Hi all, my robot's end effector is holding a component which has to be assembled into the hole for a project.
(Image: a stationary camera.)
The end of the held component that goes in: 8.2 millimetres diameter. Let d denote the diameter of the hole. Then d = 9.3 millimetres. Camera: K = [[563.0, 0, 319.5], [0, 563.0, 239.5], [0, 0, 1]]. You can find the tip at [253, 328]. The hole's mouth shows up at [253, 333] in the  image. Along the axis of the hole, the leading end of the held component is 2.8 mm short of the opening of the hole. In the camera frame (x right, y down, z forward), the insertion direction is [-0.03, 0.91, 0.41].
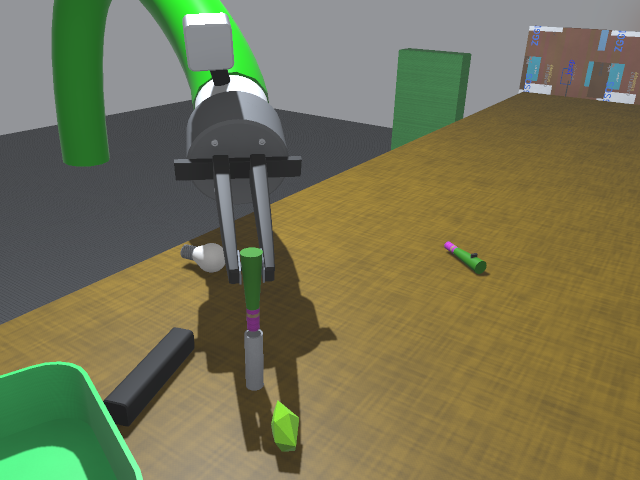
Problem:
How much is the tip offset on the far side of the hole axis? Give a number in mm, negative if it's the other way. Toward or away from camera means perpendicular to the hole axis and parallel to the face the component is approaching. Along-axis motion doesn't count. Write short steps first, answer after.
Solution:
Tip at [253, 328], hole at [253, 333]
Gap along the axis ≈ 2.8 mm
Pushed straight in, it lands at [253, 331]
Its miss has a component of 1.5 px further from the camera
Scale that way ≈ 0.87 px/mm
Offset = 1.5 / 0.87 = 1.7 mm
Final answer: 1.7
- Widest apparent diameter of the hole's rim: 15 px
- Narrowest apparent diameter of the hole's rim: 8 px
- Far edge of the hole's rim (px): [253, 329]
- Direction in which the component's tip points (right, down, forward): [-0.03, 0.91, 0.41]
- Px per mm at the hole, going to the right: 1.6
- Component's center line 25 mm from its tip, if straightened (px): [252, 294]
